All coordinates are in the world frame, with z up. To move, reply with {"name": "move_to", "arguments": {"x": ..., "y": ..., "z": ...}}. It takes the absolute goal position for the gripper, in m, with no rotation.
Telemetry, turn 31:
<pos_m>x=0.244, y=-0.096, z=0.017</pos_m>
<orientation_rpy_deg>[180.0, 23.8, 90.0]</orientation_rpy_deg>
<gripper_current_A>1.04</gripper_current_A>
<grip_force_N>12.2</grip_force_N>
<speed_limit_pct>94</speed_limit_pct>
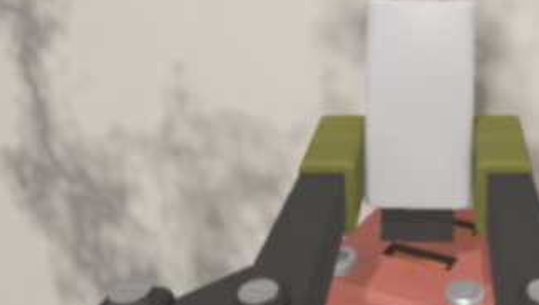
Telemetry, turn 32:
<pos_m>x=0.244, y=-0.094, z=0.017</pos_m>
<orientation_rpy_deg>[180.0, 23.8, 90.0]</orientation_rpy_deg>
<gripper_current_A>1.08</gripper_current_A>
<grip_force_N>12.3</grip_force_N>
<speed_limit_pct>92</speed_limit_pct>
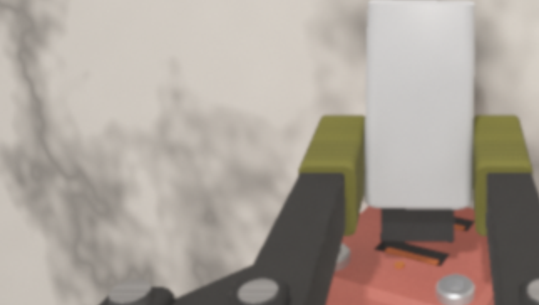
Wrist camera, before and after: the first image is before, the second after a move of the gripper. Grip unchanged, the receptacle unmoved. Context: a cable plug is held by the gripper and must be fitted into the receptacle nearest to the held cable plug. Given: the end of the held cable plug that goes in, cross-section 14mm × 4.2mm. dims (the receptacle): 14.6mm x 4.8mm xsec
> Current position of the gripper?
x=0.244, y=-0.094, z=0.017
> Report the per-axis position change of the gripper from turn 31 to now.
x=0.000, y=0.002, z=0.000
